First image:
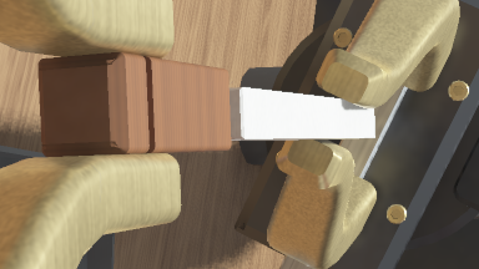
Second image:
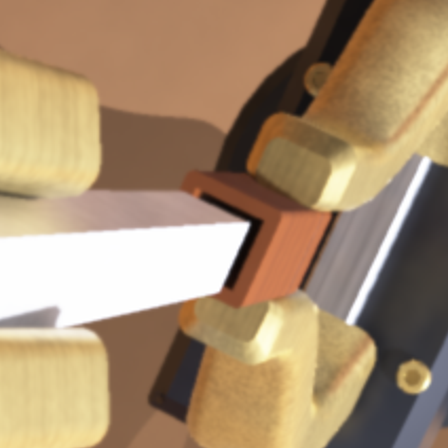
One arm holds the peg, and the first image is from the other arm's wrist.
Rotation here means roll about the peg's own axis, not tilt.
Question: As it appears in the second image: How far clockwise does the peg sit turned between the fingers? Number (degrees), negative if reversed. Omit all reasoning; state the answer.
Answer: 28

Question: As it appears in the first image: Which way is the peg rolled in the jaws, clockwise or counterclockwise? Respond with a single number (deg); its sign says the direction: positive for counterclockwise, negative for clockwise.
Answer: 28
